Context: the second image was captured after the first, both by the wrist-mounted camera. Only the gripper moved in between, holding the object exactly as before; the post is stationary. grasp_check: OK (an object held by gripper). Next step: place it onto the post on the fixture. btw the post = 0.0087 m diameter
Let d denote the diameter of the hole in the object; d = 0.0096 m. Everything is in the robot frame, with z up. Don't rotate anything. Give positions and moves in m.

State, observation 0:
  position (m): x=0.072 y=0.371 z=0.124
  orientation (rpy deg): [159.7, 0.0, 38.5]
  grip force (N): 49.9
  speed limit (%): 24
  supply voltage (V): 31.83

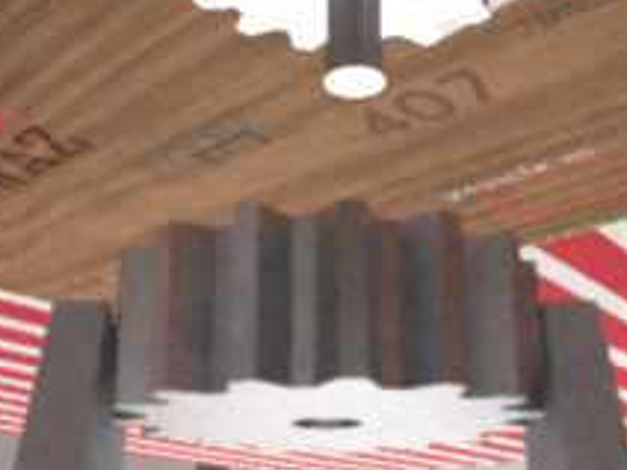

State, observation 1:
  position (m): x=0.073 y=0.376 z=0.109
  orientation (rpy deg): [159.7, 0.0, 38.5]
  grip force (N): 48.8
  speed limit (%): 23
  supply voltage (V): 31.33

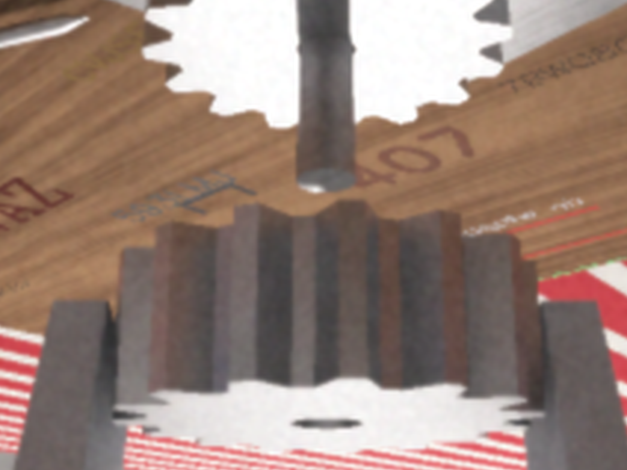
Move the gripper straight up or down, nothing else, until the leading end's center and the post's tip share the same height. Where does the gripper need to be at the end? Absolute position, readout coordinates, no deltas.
x=0.073 y=0.376 z=0.093
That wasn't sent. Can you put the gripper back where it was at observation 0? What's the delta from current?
x=-0.001 y=-0.005 z=0.015
